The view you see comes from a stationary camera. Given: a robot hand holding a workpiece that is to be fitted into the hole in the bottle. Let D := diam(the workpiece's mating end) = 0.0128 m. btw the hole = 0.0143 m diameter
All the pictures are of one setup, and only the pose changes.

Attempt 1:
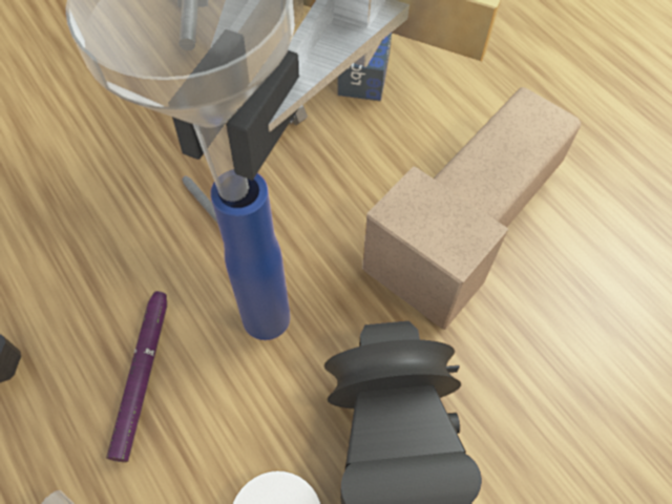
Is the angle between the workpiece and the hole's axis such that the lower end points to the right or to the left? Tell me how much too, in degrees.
2° right
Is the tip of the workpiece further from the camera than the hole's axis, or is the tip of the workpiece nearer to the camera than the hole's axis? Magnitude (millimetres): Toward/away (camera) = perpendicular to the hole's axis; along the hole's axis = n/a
1.4 mm further
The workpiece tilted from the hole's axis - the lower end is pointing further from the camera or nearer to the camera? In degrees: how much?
1° further
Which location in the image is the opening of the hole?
(239, 191)
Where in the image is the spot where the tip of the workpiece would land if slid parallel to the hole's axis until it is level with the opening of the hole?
(233, 188)
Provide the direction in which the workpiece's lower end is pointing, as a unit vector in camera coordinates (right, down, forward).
[0.02, 0.47, 0.88]

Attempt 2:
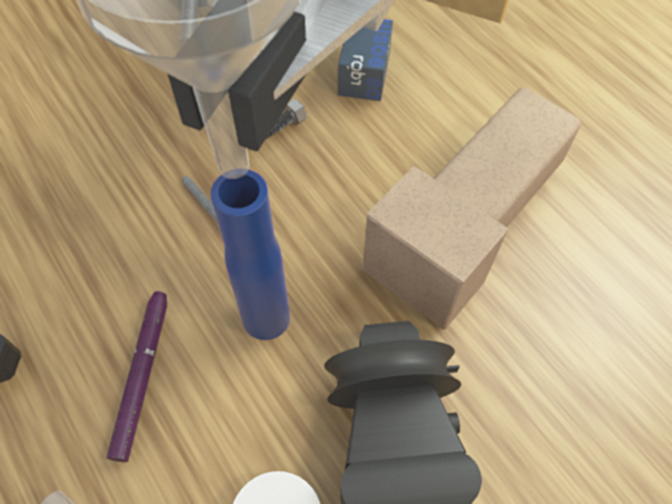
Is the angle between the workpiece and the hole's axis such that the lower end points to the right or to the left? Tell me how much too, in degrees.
0°
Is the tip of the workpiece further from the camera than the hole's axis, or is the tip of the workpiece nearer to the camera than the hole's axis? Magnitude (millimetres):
0.0 mm
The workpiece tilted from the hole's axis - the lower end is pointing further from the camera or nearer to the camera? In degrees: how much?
0°
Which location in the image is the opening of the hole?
(239, 191)
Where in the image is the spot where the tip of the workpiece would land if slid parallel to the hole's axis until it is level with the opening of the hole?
(239, 191)
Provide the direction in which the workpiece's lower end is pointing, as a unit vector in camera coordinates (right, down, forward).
[0.00, 0.49, 0.87]

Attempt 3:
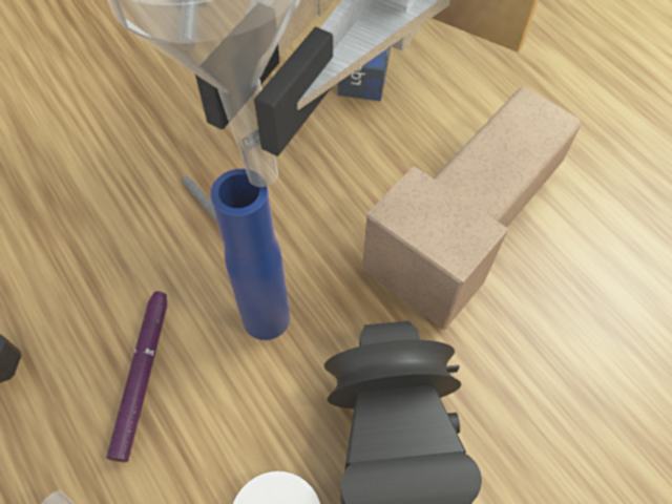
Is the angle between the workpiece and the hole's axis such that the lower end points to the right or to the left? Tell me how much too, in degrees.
4° right
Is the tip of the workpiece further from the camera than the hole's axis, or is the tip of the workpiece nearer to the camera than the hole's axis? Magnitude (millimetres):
3.2 mm further
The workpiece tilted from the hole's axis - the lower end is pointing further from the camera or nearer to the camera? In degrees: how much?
9° nearer
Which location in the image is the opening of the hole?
(239, 191)
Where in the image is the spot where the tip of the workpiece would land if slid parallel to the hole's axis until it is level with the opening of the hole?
(264, 179)
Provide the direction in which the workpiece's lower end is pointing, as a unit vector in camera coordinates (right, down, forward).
[0.10, 0.60, 0.79]

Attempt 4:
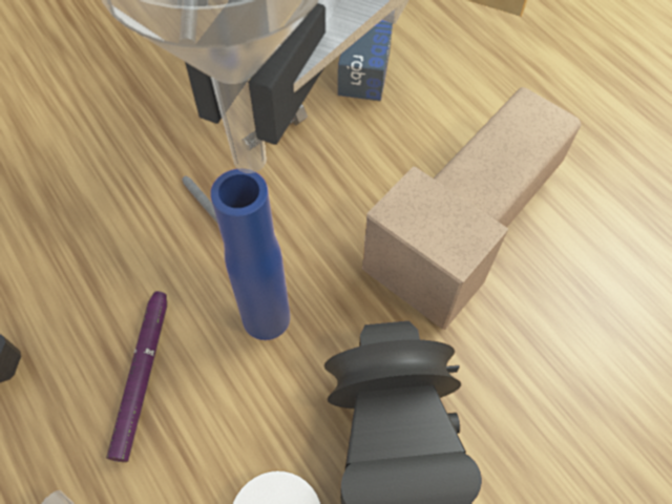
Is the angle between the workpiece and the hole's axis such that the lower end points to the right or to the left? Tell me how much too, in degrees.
0°
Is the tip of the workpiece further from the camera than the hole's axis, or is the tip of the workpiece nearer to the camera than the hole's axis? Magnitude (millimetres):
2.3 mm nearer
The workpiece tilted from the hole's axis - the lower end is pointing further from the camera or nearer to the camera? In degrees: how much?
0°
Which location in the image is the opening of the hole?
(239, 191)
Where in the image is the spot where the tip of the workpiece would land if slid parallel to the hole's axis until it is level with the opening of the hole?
(256, 193)
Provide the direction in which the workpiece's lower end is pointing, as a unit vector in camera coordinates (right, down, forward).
[0.00, 0.49, 0.87]

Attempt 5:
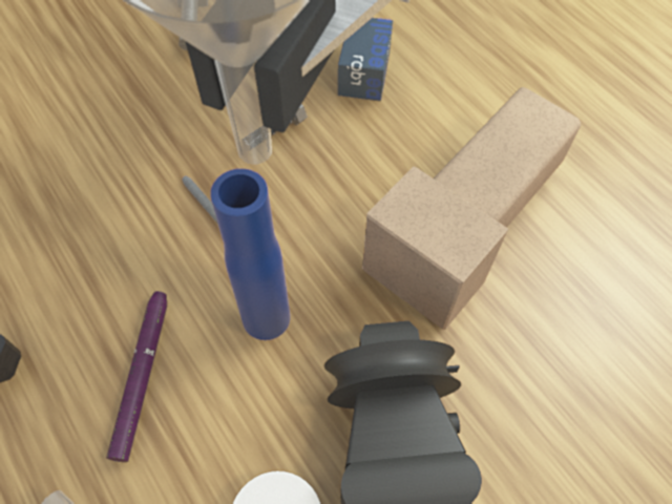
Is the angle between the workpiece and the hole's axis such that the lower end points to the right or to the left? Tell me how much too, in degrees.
0°
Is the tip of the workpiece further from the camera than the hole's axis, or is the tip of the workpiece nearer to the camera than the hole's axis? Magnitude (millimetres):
6.9 mm nearer
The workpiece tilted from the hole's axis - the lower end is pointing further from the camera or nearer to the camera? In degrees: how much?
0°
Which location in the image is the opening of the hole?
(239, 191)
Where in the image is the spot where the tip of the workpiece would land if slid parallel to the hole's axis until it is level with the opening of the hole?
(263, 203)
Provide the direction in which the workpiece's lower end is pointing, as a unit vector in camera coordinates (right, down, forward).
[0.00, 0.49, 0.87]

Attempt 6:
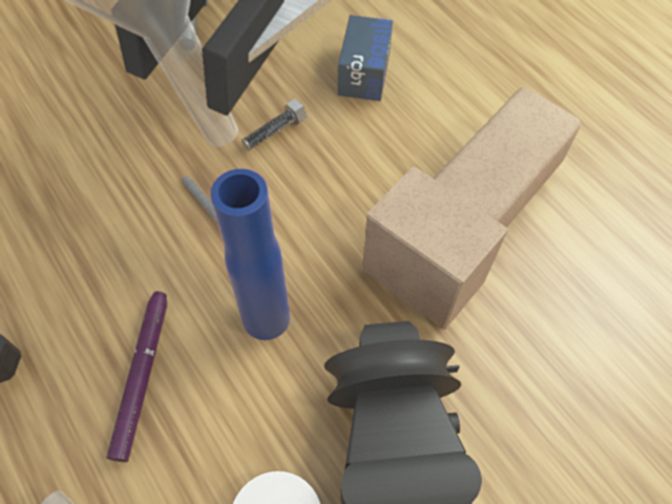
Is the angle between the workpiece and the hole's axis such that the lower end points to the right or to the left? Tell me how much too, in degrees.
12° right
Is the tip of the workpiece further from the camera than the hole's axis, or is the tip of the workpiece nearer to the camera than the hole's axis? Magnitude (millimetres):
1.1 mm further
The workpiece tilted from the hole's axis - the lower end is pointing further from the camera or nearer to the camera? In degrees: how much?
9° nearer
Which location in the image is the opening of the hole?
(239, 191)
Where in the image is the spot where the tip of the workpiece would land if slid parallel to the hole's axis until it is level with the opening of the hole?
(234, 189)
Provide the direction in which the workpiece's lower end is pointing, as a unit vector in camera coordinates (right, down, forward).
[0.23, 0.55, 0.80]

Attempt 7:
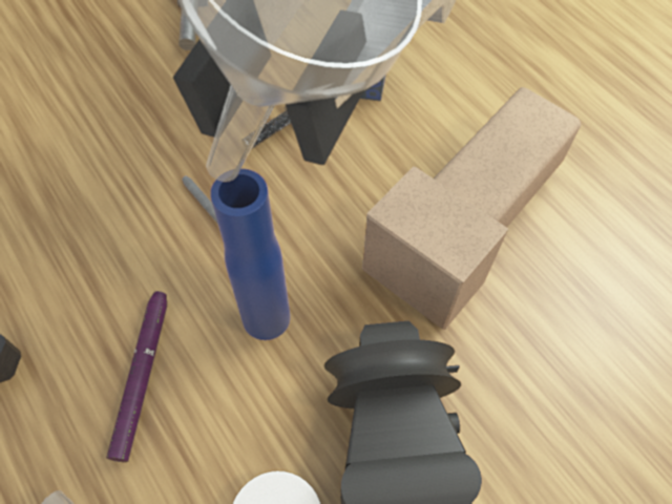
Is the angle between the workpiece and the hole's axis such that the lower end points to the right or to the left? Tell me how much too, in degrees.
19° left
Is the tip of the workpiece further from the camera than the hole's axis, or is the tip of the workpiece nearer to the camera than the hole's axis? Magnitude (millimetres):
4.6 mm nearer
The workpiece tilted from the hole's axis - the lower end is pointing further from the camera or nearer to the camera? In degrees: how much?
9° further
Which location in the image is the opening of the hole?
(239, 191)
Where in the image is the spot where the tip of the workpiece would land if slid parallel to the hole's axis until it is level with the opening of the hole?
(231, 204)
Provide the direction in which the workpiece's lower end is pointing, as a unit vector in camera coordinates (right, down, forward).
[-0.36, 0.41, 0.84]

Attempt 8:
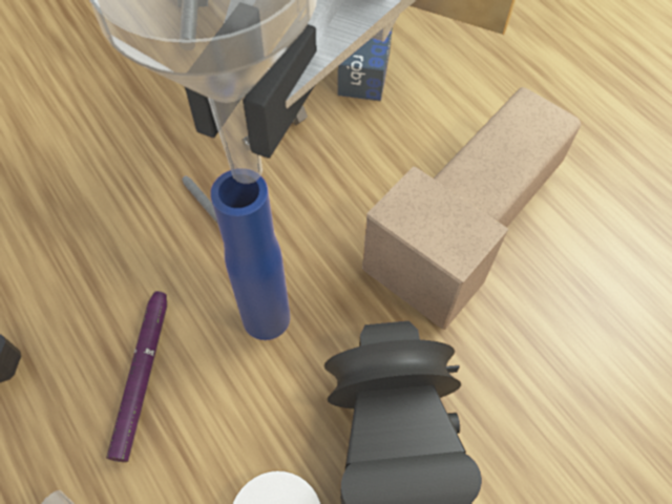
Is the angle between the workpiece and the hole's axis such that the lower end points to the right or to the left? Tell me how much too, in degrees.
1° right
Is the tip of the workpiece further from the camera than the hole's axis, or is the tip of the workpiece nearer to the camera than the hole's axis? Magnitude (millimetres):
1.6 mm further
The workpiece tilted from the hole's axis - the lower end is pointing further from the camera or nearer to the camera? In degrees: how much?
0°
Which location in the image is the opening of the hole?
(239, 191)
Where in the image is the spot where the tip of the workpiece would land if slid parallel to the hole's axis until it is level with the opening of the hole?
(249, 185)
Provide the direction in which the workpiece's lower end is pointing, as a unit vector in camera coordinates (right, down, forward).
[0.01, 0.48, 0.88]
